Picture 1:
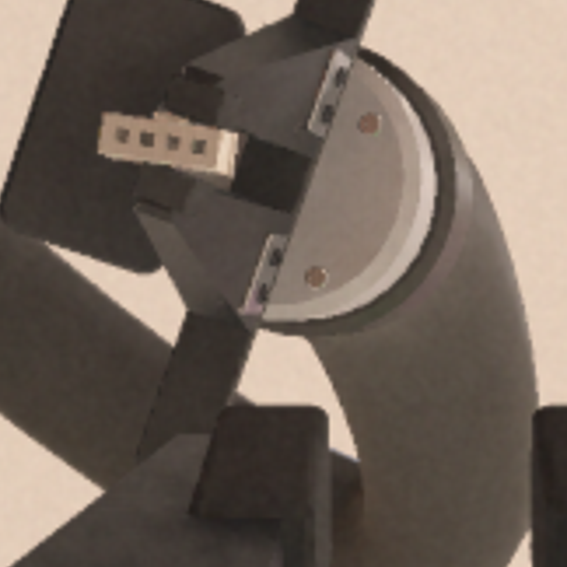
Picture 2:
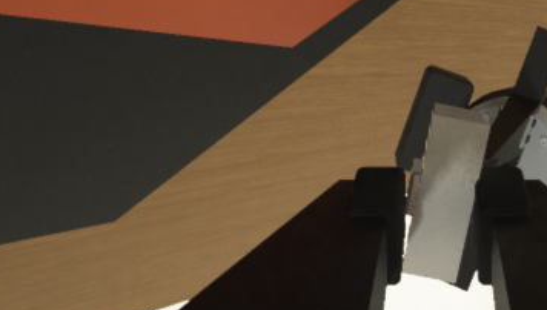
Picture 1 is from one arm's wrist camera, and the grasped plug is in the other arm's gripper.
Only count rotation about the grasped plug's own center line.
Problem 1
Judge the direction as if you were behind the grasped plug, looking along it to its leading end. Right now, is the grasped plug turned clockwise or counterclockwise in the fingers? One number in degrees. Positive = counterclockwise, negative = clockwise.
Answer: -12

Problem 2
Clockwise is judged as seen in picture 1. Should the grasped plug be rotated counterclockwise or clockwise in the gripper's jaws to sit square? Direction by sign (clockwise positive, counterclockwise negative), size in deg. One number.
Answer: +12

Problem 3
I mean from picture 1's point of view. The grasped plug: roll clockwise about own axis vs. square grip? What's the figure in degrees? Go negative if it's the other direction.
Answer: -12
